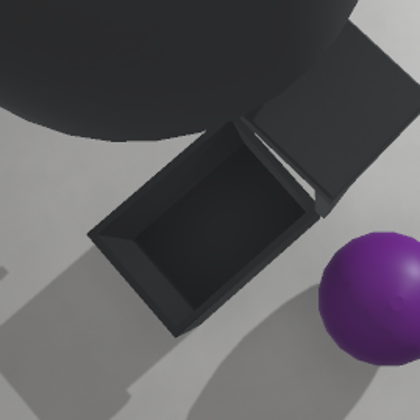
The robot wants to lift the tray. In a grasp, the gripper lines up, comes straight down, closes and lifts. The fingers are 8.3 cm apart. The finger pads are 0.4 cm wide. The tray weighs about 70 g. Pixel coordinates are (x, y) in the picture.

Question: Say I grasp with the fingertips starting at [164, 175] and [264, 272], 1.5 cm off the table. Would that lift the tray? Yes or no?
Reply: Yes
